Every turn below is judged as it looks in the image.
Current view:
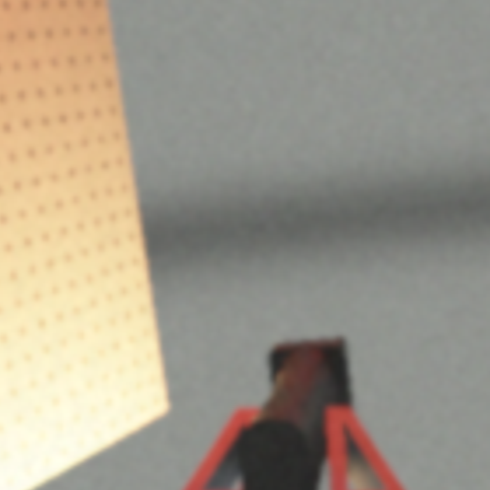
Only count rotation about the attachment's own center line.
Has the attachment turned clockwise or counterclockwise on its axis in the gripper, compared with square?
counterclockwise
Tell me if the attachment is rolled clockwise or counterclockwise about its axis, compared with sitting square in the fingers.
counterclockwise
